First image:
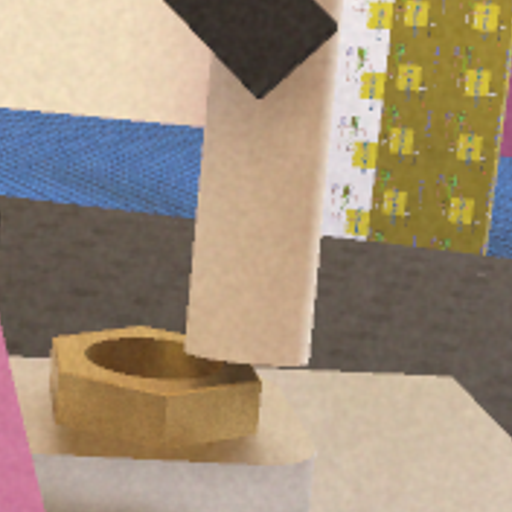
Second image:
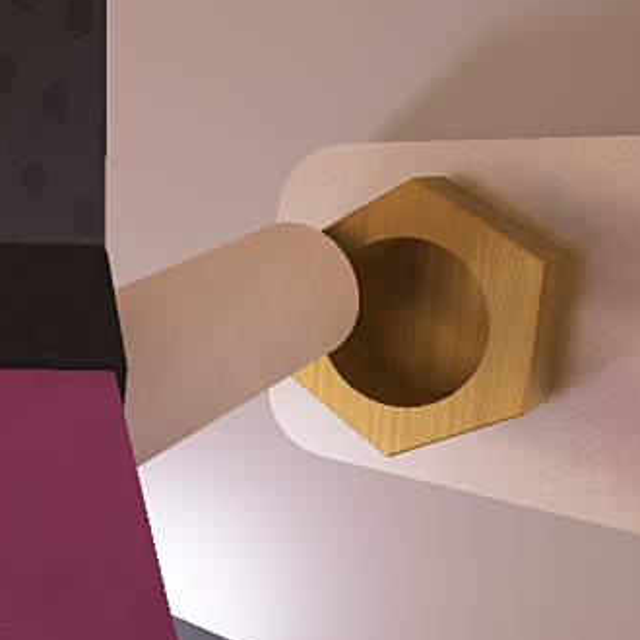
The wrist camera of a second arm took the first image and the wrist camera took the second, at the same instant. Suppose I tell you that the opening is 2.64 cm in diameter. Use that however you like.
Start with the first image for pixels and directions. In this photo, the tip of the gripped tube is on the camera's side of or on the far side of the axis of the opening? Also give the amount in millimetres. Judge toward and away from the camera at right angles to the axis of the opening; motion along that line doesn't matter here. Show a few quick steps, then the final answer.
The first image: leading end at (245, 356), opening at (153, 357)
The second image: leading end at (293, 291), opening at (398, 323)
Let g be the gap along the axis, d the offset away from the first image's camera, and s the offset to the right in the first image
s ≈ 17.3 mm
In the first image it looks 1.7 mm out along the axis: 0.95 g + 0.3 d - 0.01 s = 1.7
In the second image it looks -10.1 mm across the axis (down is positive): 0.84 d - 0.55 s = -10.1
Solving: g = 2.2 mm, d = -0.7 mm
Answer: 0.7 mm to the camera's side
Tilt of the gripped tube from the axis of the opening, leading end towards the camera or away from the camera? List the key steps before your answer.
If it were straight, the gripped tube would be seen about 73° from end-on
It's seen about 83° from end-on
Its tail end leans 83 - 73 = 10° away from the camera, so its leading end points towards the camera
Answer: towards
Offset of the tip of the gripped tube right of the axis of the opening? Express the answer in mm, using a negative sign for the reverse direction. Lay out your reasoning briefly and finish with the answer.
Leading end at (245, 356), opening at (153, 357)
Gap along the axis ≈ 2.2 mm
Pushed straight in, it lands at (244, 367)
Its miss has a component of 92.2 px right
Scale that way ≈ 5.33 px/mm
Offset = 92.2 / 5.33 = 17.3 mm
Answer: 17.3
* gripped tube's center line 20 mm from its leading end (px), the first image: (255, 252)
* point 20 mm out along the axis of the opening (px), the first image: (160, 257)
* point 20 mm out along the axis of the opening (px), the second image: (334, 343)
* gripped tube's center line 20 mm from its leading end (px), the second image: (219, 328)
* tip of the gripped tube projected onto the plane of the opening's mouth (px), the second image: (300, 290)
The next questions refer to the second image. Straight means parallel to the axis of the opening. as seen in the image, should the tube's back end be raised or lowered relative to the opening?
it should be raised.
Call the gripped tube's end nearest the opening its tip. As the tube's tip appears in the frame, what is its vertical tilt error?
Tip tilted up
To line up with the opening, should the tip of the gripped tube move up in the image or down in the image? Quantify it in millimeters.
9.0 mm down
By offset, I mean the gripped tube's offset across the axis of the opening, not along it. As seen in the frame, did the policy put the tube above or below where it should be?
Above
